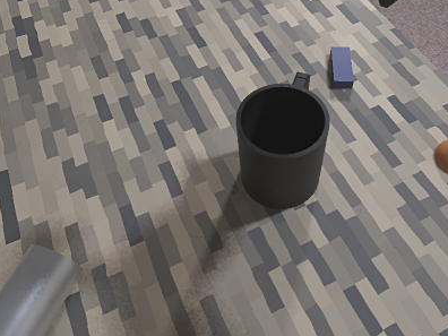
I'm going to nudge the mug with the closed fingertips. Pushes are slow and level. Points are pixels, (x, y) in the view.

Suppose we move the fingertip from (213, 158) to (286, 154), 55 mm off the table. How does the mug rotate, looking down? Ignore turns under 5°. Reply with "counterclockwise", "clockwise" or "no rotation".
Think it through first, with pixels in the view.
In the view, it goes mostly right.
The center of mass is at (283, 146). Projected to the push's height, it's at (284, 132).
The push's line passes below the center of mass.
Pushing right, below the center of mass, turns it counterclockwise.
Answer: counterclockwise
